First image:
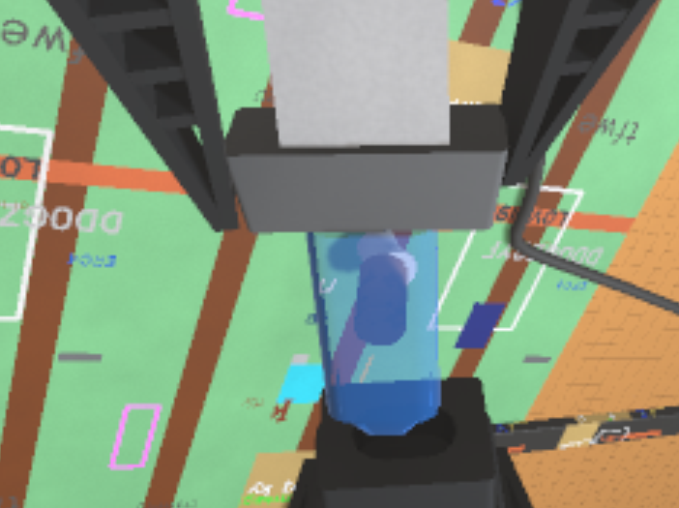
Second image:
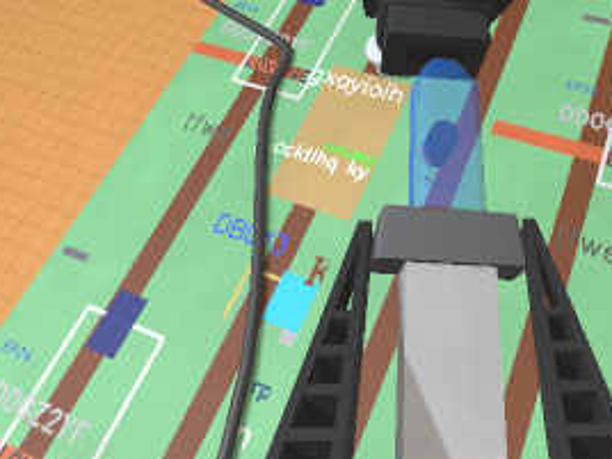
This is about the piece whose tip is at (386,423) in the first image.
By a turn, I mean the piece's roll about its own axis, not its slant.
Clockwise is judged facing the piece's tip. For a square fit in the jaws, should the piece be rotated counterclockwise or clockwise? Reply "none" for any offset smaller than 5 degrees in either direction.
clockwise
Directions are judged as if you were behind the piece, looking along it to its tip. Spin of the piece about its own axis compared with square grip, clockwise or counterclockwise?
clockwise
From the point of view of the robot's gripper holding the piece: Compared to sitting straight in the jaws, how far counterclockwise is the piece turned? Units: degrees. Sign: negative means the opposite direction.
-14
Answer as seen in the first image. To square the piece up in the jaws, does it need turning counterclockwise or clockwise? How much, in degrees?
14 degrees counterclockwise
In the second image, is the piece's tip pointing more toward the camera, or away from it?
away
